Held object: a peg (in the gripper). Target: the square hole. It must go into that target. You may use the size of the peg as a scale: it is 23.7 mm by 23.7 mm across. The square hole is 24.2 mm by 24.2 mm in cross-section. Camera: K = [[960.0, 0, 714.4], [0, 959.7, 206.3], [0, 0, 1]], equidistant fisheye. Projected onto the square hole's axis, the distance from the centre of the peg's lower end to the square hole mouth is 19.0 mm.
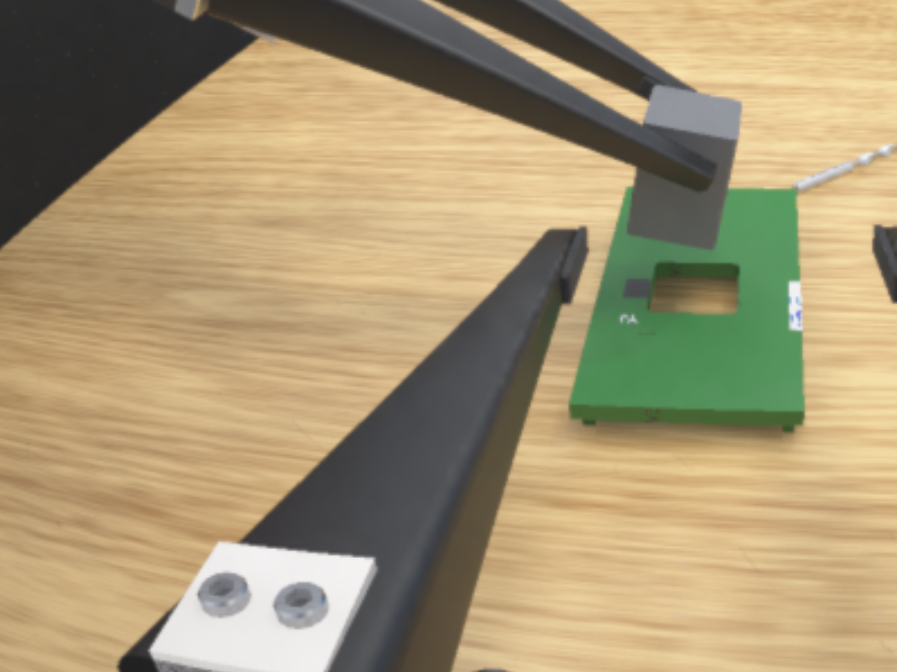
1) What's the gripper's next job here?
Tilt the peg's top 11° left, pivoting on its leading end. Move the peg 4.7 mm right and 5.0 mm to the near side. Then slide it straight in.
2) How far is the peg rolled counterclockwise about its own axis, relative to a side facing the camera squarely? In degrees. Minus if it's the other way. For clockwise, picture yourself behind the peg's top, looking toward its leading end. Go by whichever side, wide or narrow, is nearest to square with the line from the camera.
-1
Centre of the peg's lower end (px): (675, 219)
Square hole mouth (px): (694, 286)
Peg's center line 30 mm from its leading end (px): (693, 120)
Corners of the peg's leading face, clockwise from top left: (637, 189), (720, 205), (715, 251), (625, 234)
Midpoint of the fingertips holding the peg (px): (715, 149)
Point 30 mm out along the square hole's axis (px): (691, 192)
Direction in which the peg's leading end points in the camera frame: [-0.17, 0.84, 0.51]
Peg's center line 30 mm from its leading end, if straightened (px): (671, 118)
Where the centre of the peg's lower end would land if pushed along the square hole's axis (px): (677, 277)
